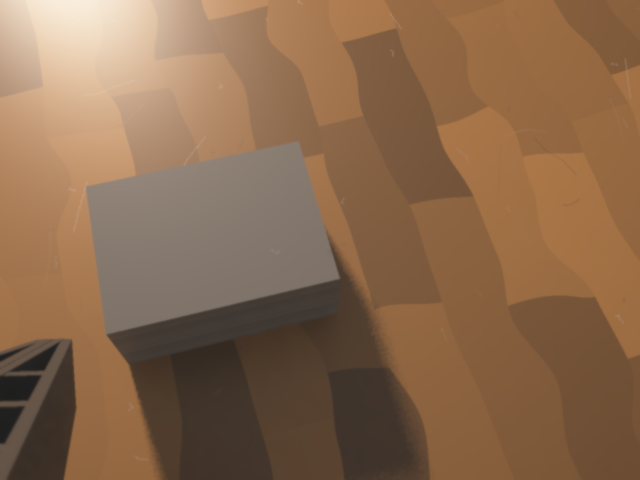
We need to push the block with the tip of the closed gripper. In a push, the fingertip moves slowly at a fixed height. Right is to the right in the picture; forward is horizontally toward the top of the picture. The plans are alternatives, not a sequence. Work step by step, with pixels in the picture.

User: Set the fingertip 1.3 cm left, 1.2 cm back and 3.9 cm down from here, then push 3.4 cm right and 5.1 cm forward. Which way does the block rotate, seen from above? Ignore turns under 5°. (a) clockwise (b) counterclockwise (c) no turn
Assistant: Center of mass: (214, 251)
Path: (46, 467) to (198, 279)
The line of the push goes through the center of mass.
The fingertip meets that side 47° from head-on, so it slides along it, and the force ends up left of the center of mass.
That turns it clockwise.
Answer: a

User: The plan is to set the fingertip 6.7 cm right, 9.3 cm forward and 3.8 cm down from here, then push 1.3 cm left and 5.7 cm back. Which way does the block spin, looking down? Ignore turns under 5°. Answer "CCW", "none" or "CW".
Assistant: Center of mass: (214, 251)
Path: (360, 119) to (317, 289)
Looking along the push, its line passes 3.0 cm left of the center of mass.
Pushing on the left turns it clockwise.
Answer: CW
